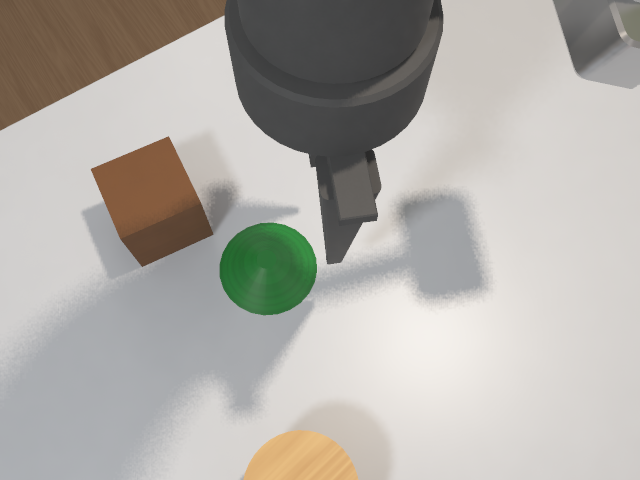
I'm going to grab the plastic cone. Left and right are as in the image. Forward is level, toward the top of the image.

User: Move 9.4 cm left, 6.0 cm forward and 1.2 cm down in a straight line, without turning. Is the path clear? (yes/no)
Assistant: no
